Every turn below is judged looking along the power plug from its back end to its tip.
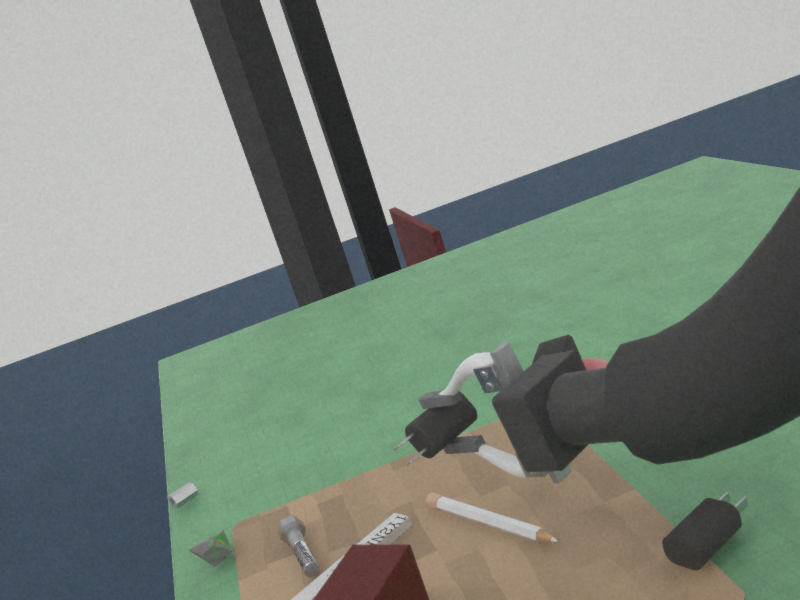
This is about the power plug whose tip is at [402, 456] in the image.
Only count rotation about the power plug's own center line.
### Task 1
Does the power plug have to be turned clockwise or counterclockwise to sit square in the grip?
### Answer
Counterclockwise
